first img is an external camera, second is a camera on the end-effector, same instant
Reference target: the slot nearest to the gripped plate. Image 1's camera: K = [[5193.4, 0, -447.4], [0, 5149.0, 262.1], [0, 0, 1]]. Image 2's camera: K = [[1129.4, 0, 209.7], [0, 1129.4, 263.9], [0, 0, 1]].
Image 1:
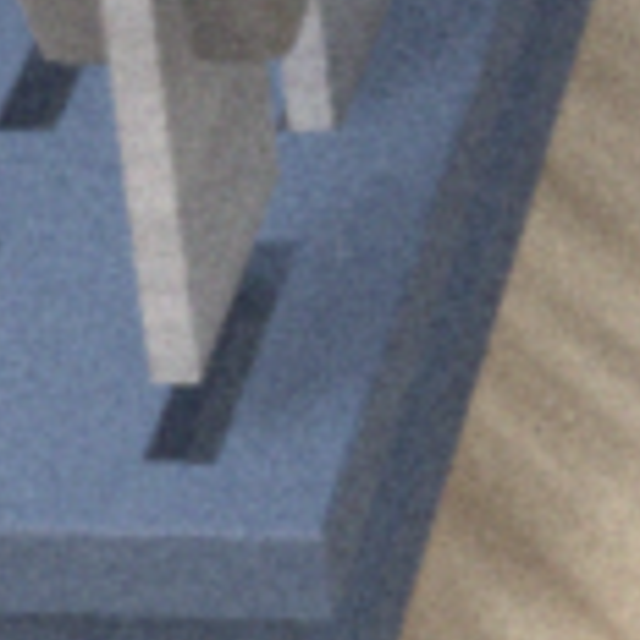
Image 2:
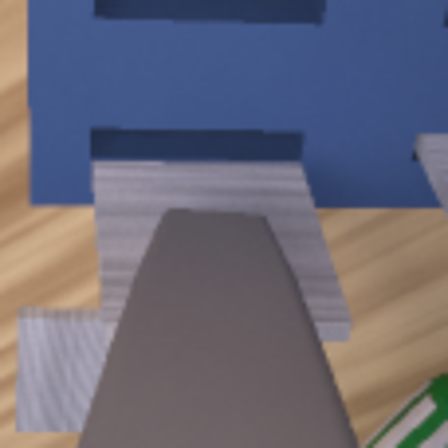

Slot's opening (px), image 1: x=223, y=347
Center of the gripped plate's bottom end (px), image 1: x=218, y=277
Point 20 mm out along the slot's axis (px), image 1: x=193, y=107
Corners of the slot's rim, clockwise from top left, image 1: x=230, y=239, x=300, y=239, x=215, y=464, x=140, y=462
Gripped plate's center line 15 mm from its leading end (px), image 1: x=195, y=95
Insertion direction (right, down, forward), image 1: [0.17, 0.87, 0.46]
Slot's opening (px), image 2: x=198, y=144
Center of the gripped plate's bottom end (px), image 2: x=197, y=171
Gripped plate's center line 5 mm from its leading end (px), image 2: x=200, y=190
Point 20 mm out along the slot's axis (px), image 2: x=213, y=223
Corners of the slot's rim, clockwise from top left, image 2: x=90, y=128, x=305, y=131, x=300, y=160, x=89, y=158
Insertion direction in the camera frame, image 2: [-0.12, -0.62, 0.77]
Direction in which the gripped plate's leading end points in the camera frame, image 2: [-0.12, -0.62, 0.77]
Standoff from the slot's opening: 6.4 mm
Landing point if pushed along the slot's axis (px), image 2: x=192, y=147
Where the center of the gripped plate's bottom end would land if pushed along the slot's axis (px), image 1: x=227, y=353
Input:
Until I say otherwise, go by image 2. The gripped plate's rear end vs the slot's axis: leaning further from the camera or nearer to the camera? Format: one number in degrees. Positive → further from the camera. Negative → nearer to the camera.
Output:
0.0
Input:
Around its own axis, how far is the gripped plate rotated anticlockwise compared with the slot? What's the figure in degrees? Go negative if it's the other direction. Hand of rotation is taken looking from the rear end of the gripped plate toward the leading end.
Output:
0.0
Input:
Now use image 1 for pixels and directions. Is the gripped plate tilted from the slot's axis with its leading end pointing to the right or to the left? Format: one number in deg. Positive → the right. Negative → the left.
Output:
0.0
